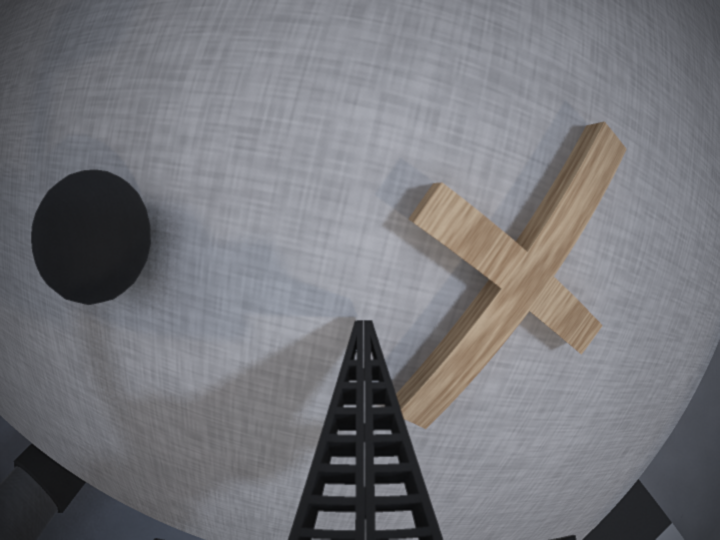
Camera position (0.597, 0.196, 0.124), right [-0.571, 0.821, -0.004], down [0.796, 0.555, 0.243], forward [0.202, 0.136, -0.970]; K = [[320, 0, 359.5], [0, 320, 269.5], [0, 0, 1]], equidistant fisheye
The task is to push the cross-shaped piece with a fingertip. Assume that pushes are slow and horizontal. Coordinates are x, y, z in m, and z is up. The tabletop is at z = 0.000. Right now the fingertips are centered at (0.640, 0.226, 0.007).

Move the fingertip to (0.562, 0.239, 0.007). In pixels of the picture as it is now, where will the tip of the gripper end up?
(505, 186)

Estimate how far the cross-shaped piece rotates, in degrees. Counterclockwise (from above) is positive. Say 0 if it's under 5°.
-28

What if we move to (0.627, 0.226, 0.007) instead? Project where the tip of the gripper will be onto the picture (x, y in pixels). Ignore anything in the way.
(382, 300)

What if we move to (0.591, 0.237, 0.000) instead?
(454, 240)

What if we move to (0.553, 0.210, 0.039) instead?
(492, 97)
